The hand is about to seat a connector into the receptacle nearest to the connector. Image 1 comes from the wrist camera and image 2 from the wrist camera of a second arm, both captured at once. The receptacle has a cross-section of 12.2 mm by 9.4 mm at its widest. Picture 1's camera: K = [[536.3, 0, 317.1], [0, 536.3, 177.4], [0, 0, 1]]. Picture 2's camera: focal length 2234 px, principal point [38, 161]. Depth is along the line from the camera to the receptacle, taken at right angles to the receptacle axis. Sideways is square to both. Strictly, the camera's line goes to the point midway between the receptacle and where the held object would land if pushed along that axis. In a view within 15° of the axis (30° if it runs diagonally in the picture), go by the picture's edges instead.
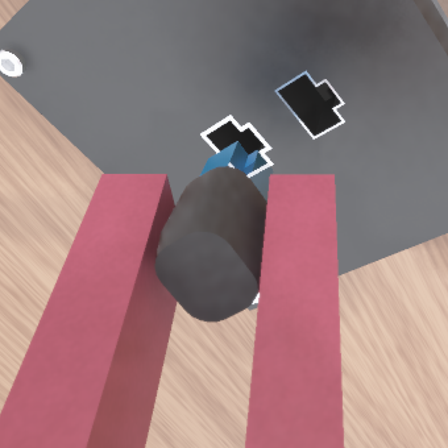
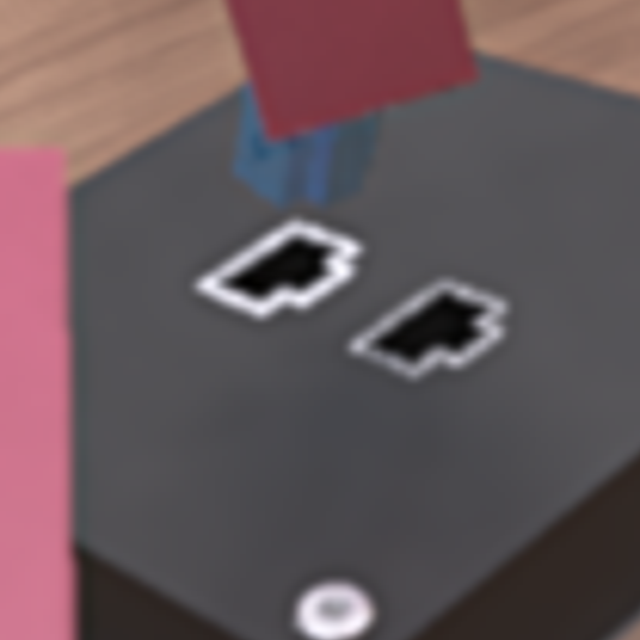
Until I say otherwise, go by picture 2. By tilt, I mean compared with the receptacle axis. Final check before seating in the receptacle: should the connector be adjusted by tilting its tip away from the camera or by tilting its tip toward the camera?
It should be adjusted by tilting its tip 8° toward the camera.
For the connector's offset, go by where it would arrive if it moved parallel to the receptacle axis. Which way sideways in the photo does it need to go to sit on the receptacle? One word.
left
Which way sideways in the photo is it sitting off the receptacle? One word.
right
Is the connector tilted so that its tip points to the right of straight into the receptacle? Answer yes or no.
no
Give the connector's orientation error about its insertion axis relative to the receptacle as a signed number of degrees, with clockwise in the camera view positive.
4°
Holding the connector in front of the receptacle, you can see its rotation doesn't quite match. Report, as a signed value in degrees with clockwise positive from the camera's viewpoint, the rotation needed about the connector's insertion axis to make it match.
-4 degrees
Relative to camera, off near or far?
Near
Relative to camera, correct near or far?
Far
